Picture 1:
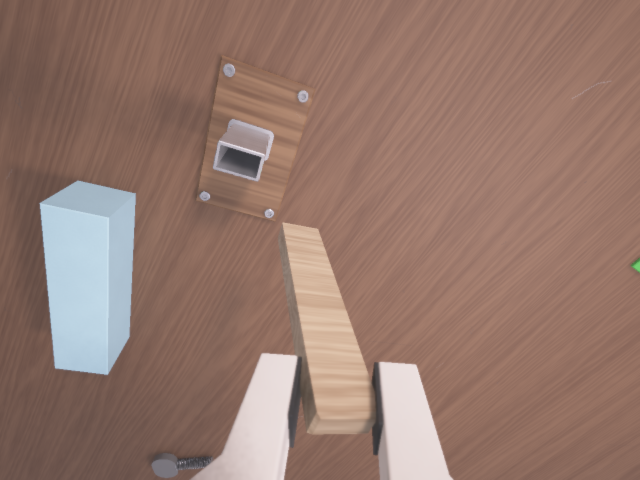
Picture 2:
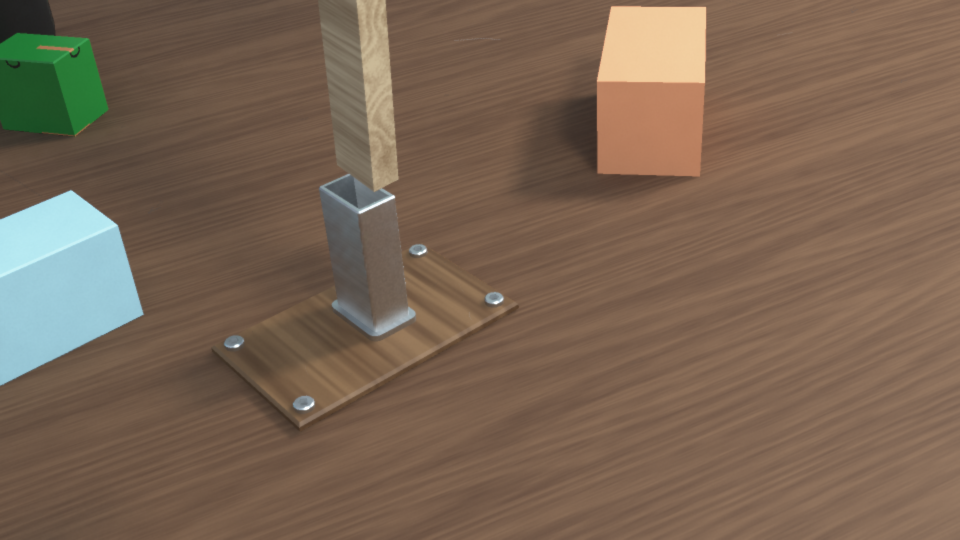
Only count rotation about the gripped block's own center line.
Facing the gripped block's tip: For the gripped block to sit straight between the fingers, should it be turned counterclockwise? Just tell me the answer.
No

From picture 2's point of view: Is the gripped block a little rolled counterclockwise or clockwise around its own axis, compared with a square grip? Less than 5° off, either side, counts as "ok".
Clockwise

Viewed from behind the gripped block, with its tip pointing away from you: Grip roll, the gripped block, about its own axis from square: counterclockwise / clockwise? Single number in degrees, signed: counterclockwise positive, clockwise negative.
-17

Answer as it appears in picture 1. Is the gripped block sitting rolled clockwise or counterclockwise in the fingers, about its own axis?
Clockwise
